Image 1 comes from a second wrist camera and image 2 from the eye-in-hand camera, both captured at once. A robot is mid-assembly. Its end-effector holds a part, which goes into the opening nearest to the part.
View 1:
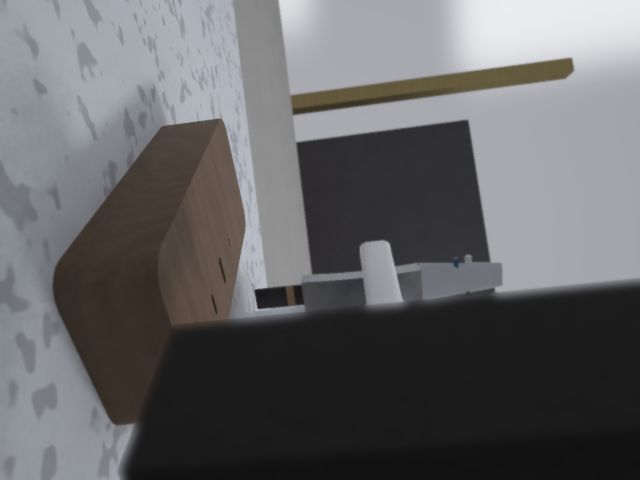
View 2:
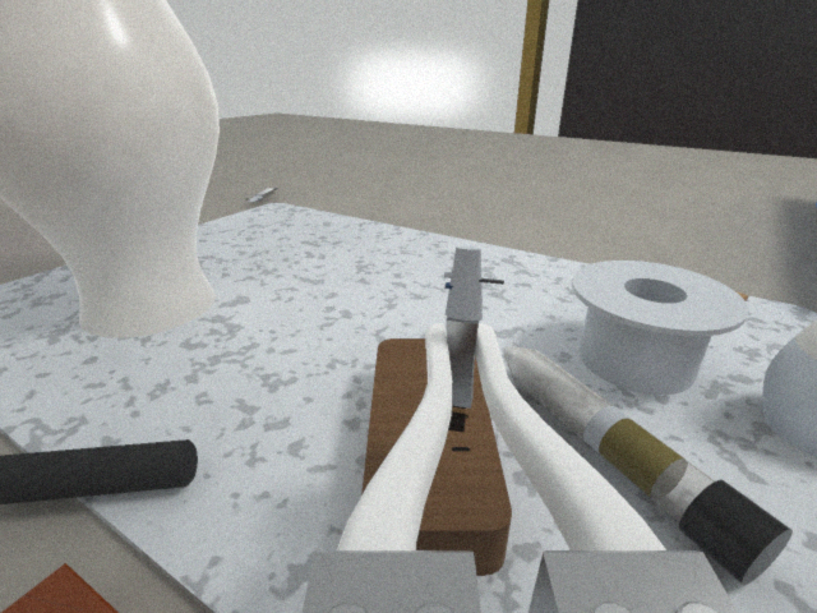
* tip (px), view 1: [256, 299]
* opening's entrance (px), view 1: [214, 304]
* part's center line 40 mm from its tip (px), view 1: [478, 276]
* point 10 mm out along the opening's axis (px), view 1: [266, 298]
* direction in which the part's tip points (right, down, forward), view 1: [-0.99, 0.11, 0.06]
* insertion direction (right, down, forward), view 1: [-0.99, 0.12, 0.03]
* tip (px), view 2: [455, 430]
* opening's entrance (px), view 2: [460, 449]
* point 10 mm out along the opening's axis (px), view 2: [463, 417]
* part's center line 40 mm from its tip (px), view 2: [467, 268]
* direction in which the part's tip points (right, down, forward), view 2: [0.00, 0.87, 0.50]
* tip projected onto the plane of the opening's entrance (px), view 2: [453, 457]
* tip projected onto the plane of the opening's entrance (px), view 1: [209, 305]
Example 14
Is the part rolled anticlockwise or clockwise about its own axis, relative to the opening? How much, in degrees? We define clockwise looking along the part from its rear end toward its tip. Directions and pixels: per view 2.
clockwise, 14°
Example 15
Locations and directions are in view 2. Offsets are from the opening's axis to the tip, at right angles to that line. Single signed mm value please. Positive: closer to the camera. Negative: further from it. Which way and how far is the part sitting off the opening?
3
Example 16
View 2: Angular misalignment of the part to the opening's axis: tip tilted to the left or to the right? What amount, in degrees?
0°
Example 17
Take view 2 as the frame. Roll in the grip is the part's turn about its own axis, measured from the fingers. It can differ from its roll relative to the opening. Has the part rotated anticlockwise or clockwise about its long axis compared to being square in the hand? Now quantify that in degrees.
clockwise, 14°
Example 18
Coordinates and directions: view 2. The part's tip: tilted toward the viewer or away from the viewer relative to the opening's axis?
away
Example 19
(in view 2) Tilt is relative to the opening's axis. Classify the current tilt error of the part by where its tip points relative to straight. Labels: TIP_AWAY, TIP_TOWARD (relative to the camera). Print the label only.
TIP_AWAY
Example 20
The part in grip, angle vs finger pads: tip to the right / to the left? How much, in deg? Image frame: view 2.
0°
